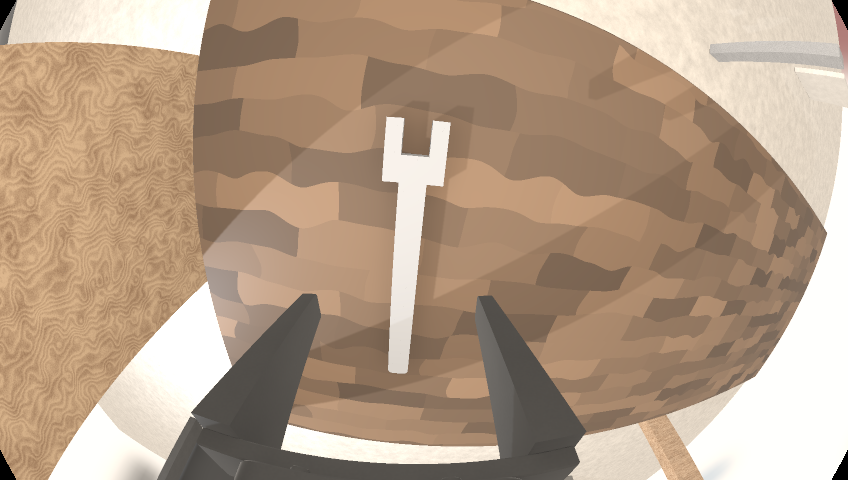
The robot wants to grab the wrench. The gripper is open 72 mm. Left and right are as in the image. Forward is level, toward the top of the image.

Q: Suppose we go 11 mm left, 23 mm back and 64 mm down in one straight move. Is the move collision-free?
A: Yes
